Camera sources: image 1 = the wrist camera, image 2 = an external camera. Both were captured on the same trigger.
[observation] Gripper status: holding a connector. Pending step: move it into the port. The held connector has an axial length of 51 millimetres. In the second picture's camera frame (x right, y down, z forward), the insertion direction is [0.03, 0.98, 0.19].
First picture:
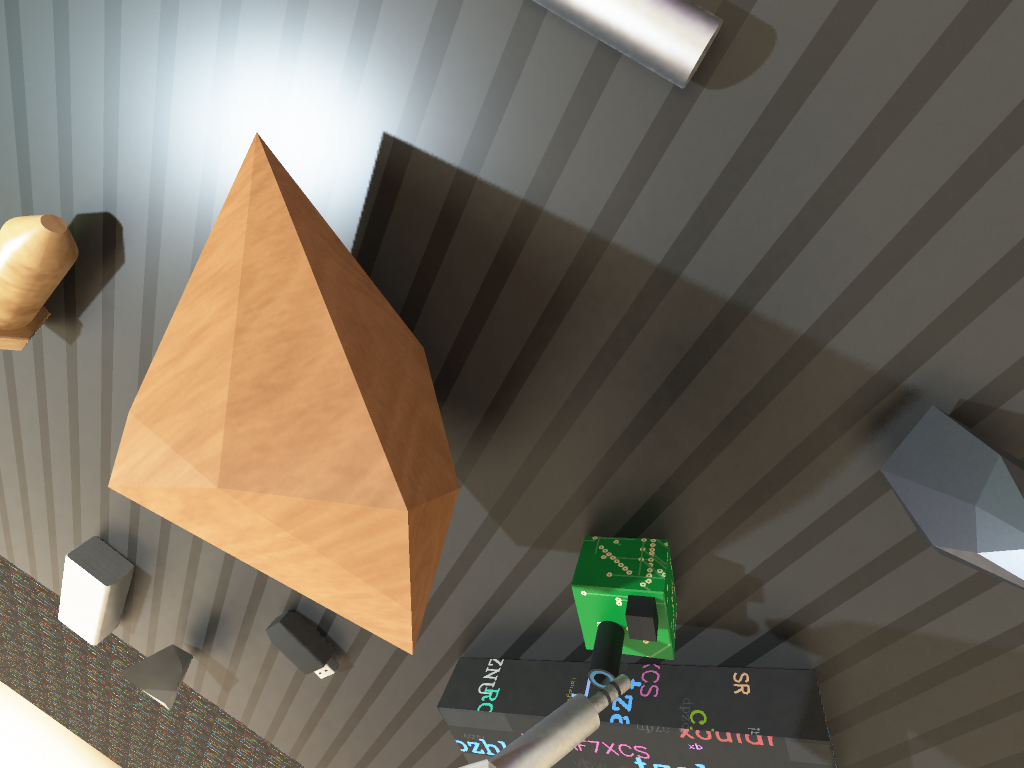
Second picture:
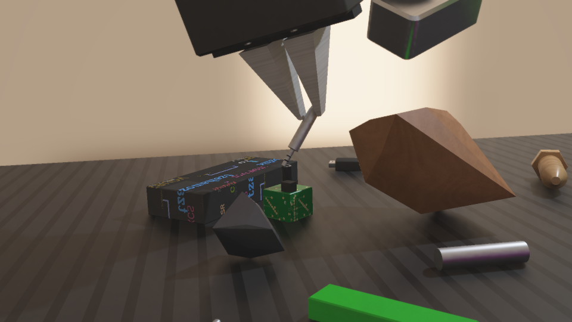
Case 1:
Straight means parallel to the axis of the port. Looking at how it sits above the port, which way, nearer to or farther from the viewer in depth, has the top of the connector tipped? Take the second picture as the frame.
Away from the viewer
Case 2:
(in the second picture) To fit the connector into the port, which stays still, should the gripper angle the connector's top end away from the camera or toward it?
Angle the top end 16 degrees toward the camera.
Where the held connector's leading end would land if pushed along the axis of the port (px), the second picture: [283, 167]
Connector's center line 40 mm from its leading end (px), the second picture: [310, 117]
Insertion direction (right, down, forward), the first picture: [0.32, -0.43, 0.85]
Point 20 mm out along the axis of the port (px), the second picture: [285, 137]
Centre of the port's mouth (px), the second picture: [286, 165]
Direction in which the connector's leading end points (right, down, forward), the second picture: [-0.48, 0.87, -0.09]
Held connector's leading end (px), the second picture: [283, 166]
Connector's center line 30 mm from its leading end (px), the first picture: [534, 752]
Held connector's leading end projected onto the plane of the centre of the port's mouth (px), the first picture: [627, 676]
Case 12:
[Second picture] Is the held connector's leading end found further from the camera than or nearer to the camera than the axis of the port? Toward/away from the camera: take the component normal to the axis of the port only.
Nearer
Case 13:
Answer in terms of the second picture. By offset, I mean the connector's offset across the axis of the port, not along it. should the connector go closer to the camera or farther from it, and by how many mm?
farther from the camera, 7 mm
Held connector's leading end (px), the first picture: [626, 680]
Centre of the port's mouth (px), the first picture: [602, 679]
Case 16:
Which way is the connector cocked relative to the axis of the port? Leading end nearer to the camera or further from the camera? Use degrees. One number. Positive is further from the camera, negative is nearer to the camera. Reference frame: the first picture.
7
